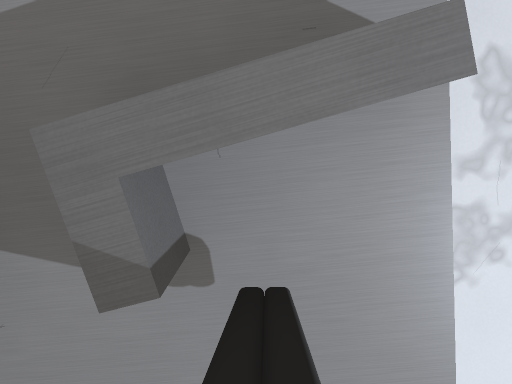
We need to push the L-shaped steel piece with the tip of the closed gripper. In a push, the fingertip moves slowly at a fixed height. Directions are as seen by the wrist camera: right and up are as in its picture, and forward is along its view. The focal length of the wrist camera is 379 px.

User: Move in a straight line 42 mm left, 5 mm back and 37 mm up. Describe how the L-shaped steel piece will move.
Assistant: It slides, and turns clockwise by about 35° (seen from above).

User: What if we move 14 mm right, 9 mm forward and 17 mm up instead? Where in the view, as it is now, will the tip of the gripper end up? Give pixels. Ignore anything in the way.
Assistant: (311, 242)

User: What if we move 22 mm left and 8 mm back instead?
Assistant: (180, 317)
